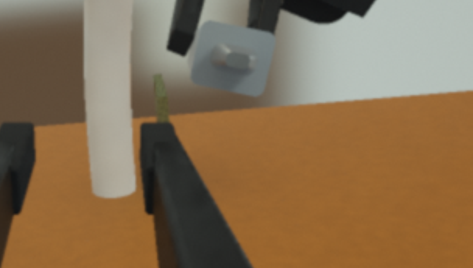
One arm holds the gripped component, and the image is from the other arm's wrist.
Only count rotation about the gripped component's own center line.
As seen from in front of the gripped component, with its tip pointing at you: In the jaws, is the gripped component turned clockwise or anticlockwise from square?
Anticlockwise
